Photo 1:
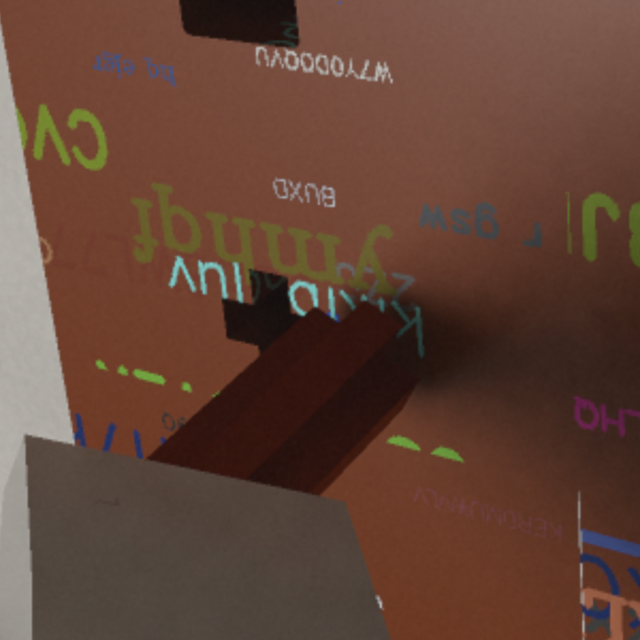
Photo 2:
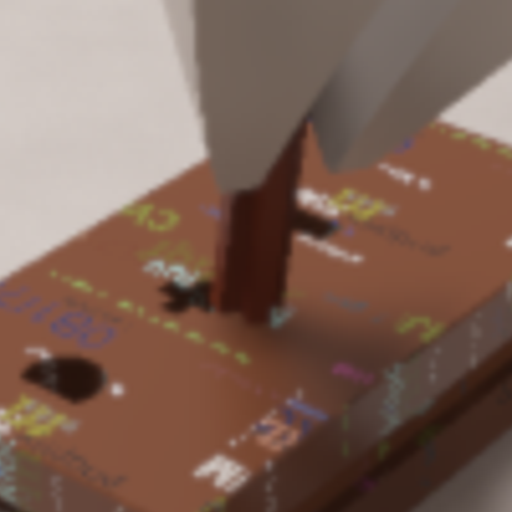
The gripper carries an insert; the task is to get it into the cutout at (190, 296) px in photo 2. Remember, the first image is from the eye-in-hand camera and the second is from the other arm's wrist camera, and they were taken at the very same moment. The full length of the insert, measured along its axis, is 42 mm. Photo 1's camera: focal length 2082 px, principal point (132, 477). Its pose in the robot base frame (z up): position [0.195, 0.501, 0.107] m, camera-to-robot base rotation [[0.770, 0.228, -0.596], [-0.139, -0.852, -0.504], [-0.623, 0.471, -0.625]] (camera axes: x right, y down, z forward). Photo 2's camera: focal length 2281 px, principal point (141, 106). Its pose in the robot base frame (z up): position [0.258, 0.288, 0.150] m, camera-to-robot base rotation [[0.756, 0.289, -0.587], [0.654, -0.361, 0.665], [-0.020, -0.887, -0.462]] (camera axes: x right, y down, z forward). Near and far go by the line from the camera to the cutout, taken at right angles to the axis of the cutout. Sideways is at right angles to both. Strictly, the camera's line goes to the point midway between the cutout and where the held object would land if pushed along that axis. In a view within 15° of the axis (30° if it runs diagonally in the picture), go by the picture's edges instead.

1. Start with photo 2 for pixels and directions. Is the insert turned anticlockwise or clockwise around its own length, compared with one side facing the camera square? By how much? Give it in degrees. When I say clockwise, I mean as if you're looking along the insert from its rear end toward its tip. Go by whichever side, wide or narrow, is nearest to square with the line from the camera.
Can't tell exactly from this view: somewhere between 20° anticlockwise and 53° anticlockwise. I'd look again from closer, or from another side.
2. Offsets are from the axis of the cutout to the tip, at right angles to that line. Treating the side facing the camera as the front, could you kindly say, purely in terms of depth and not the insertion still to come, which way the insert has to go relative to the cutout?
Toward the back
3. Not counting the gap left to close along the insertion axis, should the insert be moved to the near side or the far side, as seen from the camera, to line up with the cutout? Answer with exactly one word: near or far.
far
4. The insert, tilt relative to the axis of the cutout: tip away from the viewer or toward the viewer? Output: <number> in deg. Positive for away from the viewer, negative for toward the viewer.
4
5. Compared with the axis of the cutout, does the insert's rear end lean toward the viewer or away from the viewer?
Toward
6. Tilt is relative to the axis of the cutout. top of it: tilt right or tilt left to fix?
left
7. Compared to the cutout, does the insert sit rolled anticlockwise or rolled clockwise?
Clockwise
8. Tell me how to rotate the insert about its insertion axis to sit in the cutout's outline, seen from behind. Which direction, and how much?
Counterclockwise, 30 degrees
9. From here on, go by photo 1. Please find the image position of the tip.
(358, 357)
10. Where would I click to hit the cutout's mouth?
(274, 329)
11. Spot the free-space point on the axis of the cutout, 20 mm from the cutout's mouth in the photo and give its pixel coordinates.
(56, 489)
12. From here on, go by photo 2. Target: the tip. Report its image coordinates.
(246, 303)
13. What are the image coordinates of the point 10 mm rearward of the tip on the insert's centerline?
(256, 224)
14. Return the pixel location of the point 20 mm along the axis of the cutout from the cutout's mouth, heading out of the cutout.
(188, 130)
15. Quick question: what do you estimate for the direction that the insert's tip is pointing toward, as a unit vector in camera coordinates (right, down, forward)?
[-0.07, 0.85, 0.52]
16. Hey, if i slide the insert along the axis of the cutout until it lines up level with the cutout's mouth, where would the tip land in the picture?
(246, 317)
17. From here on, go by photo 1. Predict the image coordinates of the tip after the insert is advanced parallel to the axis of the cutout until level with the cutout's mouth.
(375, 344)
